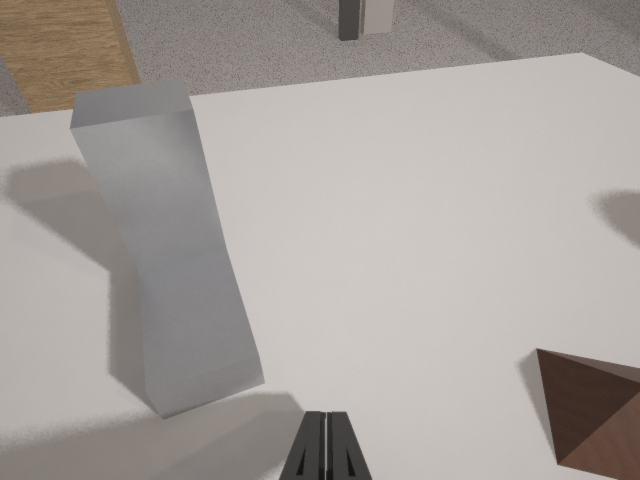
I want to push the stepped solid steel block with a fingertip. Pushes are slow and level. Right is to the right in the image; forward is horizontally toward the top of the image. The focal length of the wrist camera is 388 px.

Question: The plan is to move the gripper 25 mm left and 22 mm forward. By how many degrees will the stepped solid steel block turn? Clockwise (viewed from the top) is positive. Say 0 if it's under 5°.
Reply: 0

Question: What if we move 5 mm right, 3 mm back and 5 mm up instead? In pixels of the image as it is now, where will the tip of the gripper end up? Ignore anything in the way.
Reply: (344, 434)
